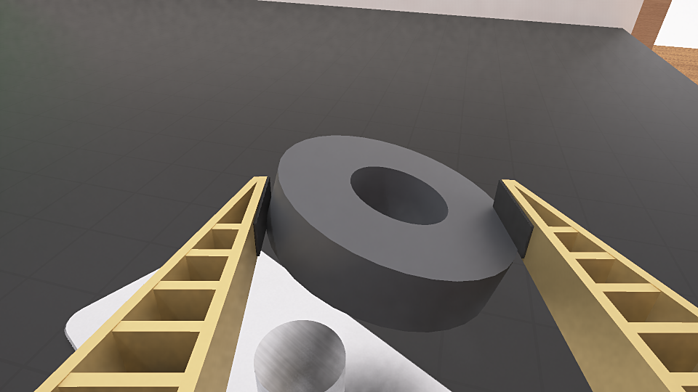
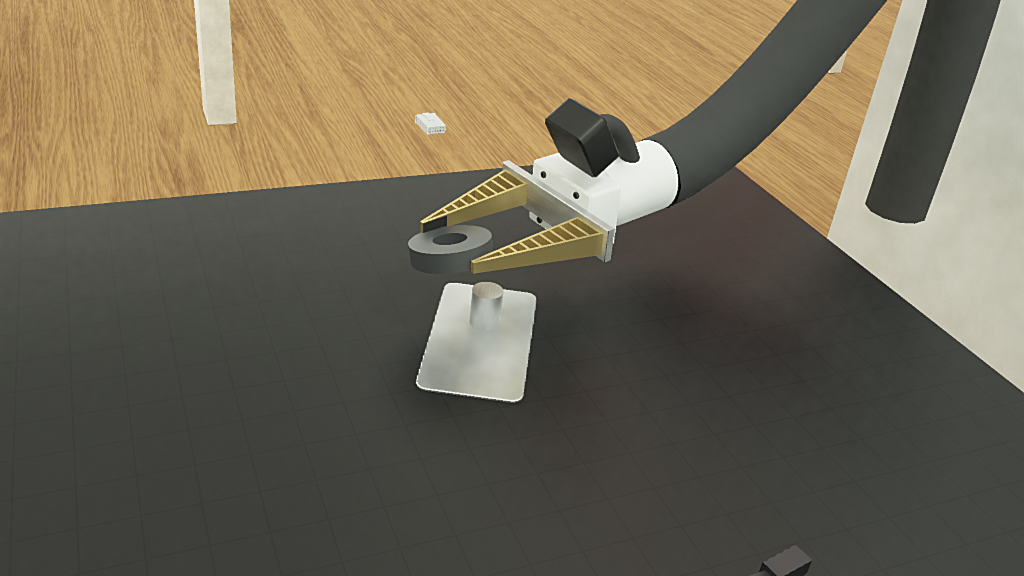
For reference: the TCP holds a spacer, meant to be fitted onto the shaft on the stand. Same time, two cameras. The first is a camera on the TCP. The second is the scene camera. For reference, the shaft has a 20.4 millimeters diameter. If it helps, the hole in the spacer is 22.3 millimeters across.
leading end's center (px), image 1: (380, 240)
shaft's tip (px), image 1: (300, 356)
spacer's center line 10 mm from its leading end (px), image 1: (394, 205)
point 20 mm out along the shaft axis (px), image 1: (296, 292)
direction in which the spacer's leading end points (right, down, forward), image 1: [-0.28, 0.82, 0.50]
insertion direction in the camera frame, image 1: [-0.03, 0.83, 0.55]
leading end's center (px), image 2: (452, 258)
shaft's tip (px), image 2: (487, 290)
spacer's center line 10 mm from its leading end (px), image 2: (450, 243)
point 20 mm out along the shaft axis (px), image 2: (490, 263)
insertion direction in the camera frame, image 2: [-0.10, 0.84, 0.54]
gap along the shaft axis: 19.5 mm
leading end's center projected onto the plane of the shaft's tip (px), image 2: (450, 284)
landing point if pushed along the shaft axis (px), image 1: (374, 298)
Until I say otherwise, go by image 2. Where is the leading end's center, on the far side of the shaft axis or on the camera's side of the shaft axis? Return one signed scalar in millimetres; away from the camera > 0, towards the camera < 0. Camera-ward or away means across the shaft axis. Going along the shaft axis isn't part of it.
3.4
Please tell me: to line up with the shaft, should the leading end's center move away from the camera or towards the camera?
towards
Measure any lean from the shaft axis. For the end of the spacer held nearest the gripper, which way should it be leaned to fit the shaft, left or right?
right
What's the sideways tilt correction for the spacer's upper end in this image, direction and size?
Right, 10.6°
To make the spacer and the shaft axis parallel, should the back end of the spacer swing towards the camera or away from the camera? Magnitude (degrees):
towards, 10.3°
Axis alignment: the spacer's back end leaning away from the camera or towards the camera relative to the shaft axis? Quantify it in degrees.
away, 10.3°
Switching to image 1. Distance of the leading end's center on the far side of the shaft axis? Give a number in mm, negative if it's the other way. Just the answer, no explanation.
17.6
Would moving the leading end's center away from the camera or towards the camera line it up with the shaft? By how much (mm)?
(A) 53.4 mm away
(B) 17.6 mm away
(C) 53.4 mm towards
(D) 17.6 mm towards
D
